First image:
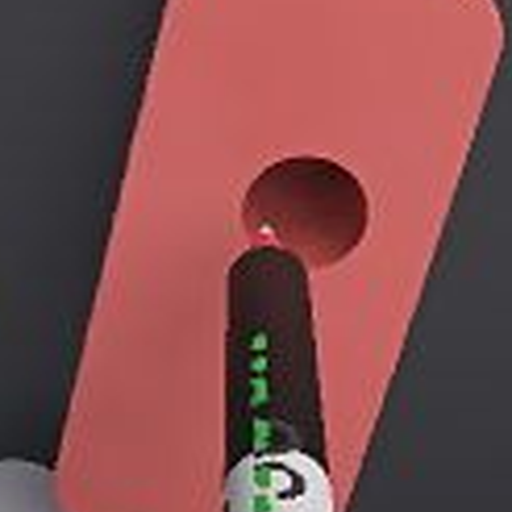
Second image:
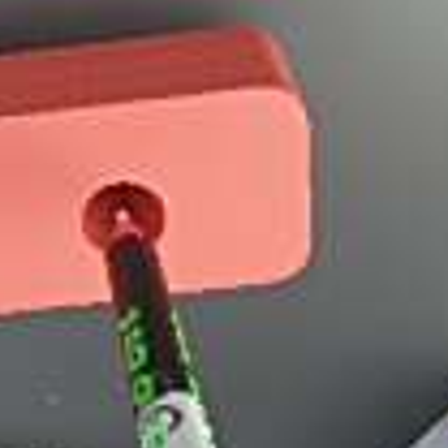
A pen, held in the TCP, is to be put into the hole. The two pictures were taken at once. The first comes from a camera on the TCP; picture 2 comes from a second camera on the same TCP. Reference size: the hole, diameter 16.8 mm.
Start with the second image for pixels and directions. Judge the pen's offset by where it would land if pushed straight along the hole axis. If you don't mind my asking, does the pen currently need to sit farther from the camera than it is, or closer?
farther
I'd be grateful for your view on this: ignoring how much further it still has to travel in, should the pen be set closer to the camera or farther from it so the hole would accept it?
farther
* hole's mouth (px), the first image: (305, 214)
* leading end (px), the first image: (265, 230)
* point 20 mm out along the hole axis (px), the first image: (306, 287)
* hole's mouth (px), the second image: (123, 220)
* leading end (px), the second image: (120, 213)
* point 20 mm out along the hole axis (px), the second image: (127, 273)
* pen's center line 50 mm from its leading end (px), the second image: (158, 369)
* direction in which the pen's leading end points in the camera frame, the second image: [-0.10, -0.51, 0.85]
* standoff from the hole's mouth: 6.8 mm
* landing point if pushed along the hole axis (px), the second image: (119, 196)
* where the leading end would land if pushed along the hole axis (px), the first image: (266, 206)
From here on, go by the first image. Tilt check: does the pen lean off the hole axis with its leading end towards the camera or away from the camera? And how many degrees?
away, 4°
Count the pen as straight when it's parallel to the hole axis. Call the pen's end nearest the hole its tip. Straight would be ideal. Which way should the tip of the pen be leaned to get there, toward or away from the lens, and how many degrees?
Toward the lens, 4°
